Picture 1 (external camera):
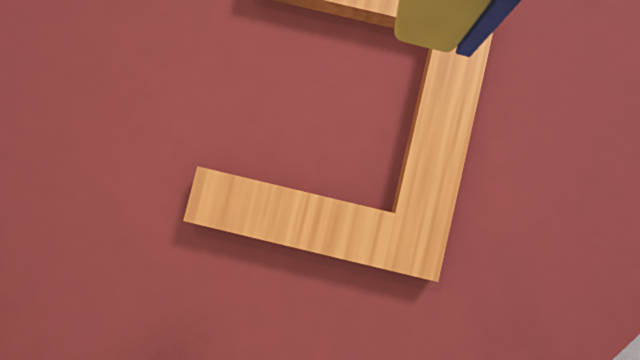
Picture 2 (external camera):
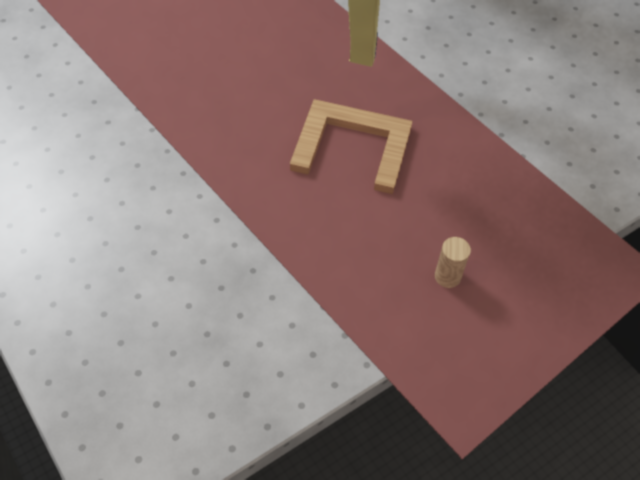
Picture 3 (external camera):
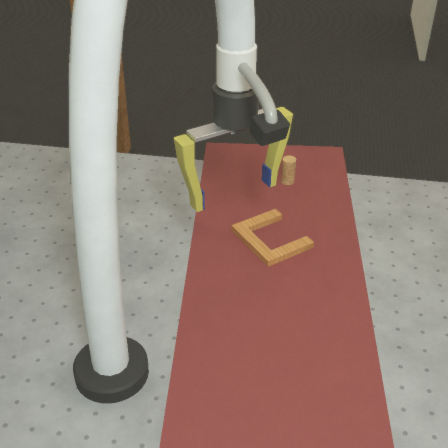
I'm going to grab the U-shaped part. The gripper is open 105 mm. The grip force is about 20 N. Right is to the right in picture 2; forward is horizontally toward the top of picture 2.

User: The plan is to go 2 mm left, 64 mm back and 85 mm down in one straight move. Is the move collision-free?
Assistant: Yes.
